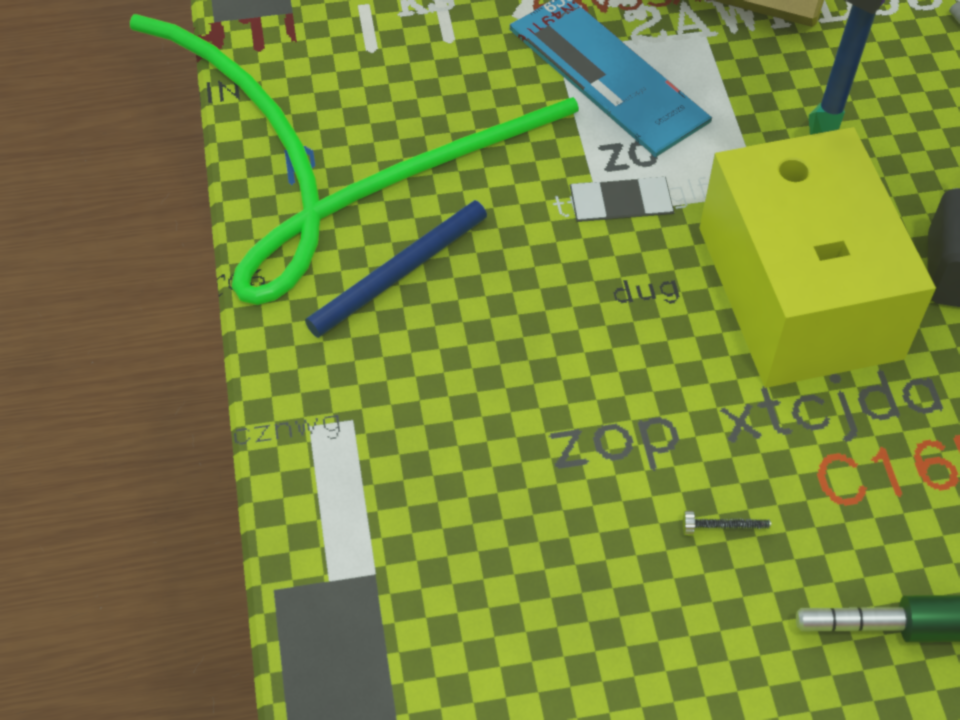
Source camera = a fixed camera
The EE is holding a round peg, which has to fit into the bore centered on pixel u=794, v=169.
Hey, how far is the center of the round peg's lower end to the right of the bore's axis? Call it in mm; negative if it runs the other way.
6.1

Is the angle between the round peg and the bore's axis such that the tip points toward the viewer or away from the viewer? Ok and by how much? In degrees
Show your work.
If it were straight, the round peg would be seen about 45° from end-on
It's seen about 50° from end-on
Its top leans 50 - 45 = 5° away from the viewer, so its tip points toward the viewer
Final answer: 5° toward

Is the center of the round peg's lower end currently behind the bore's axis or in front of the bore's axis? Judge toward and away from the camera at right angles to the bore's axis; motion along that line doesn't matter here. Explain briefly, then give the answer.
Tip at (832, 106), bore at (794, 169)
Gap along the axis ≈ 14.5 mm
Pushed straight in, it lands at (823, 138)
Its miss has a component of 37.7 px away from the viewer
Scale that way ≈ 2.37 px/mm
Offset = 37.7 / 2.37 = 15.9 mm
Final answer: behind
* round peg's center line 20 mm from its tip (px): (848, 56)
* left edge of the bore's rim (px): (779, 166)
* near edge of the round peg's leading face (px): (830, 113)
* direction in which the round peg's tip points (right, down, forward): [-0.05, 0.61, 0.79]
